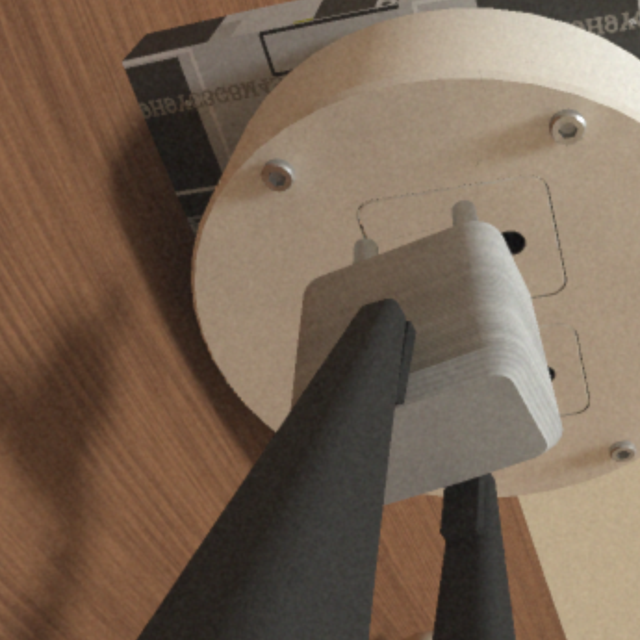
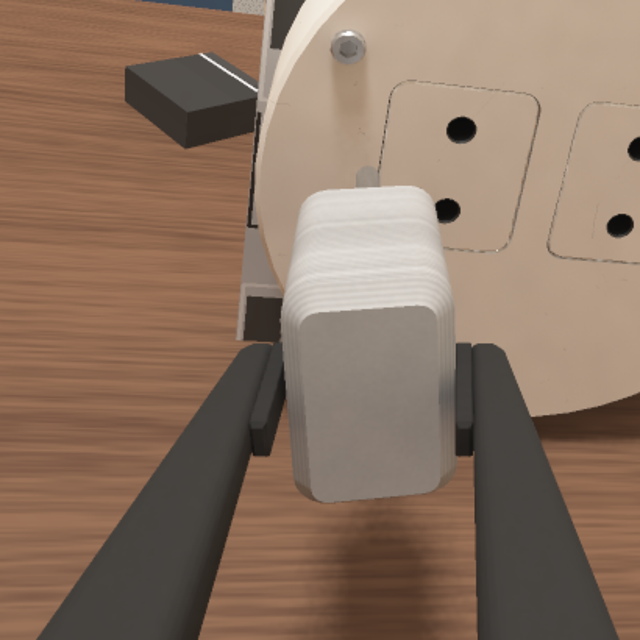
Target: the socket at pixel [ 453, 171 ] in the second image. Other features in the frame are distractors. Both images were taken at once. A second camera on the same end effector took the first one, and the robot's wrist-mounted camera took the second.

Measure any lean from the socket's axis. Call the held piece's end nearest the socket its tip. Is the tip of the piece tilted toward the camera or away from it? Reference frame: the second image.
away
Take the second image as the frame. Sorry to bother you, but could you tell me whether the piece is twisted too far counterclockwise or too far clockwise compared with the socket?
Counterclockwise
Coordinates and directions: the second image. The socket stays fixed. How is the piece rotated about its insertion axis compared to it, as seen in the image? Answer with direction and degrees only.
counterclockwise 10 degrees
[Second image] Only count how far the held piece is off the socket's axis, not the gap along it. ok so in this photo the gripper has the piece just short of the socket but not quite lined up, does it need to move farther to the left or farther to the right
farther to the right
